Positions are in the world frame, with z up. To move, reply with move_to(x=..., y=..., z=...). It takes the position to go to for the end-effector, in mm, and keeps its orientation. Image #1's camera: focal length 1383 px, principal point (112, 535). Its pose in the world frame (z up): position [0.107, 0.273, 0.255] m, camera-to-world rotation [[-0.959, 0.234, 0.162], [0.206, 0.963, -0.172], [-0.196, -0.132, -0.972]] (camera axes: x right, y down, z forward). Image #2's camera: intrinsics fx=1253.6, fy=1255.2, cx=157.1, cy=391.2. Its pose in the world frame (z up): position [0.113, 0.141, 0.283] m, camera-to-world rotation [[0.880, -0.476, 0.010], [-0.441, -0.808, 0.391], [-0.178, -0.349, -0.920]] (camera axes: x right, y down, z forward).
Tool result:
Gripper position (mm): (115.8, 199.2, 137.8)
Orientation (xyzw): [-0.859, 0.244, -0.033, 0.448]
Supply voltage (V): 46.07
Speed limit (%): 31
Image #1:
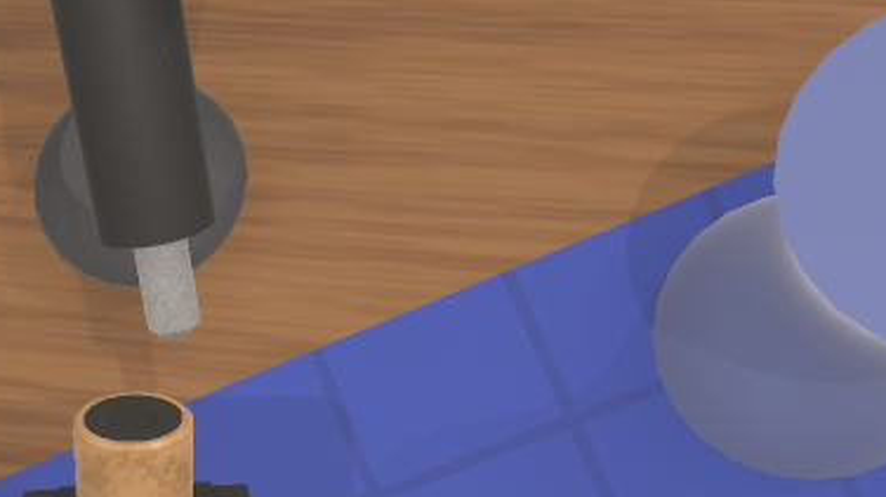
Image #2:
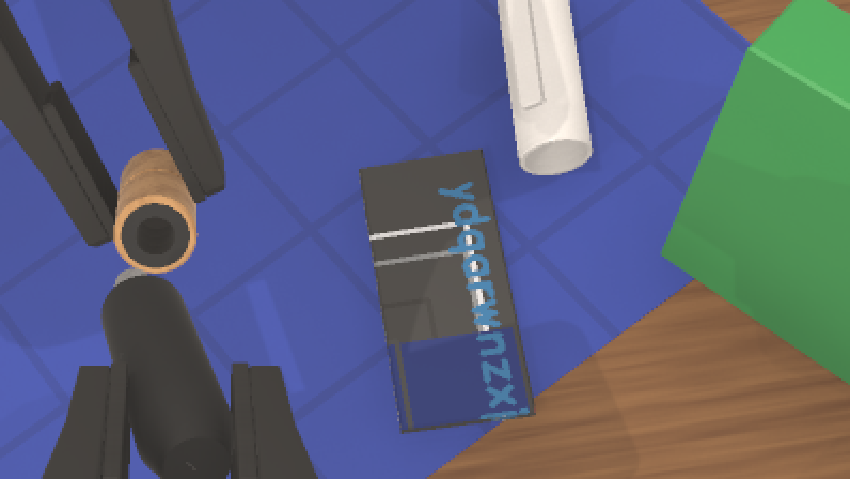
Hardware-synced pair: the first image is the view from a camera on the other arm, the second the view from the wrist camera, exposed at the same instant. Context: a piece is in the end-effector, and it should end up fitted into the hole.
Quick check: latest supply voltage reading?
46.07 V
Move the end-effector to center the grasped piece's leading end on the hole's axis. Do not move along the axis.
move_to(x=120.3, y=199.7, z=140.2)
